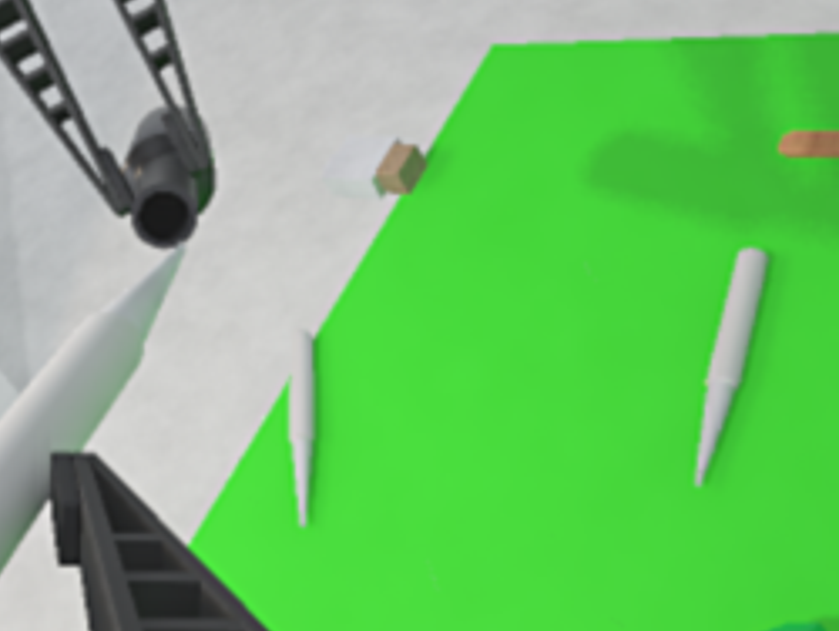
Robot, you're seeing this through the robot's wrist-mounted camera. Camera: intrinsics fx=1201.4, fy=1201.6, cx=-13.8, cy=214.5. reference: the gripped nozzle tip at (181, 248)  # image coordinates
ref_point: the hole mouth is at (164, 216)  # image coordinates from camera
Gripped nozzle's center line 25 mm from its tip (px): (146, 296)
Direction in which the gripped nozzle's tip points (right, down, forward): [0.38, -0.29, 0.88]
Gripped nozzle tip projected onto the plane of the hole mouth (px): (182, 219)
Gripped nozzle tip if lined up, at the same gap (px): (161, 244)
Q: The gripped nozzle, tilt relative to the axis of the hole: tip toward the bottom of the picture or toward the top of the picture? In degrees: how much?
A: 7.1° up
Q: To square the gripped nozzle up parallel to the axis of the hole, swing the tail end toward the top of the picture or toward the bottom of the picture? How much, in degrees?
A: 7.1° up
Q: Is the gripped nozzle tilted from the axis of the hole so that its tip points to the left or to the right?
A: Right
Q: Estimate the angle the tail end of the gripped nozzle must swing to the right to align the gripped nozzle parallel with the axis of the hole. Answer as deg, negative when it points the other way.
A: 12.8
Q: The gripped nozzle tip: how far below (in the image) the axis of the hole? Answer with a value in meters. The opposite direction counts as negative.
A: 0.001
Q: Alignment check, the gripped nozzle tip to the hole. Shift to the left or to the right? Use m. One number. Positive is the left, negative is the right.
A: 0.004
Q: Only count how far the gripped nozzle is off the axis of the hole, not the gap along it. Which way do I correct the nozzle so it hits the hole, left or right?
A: left
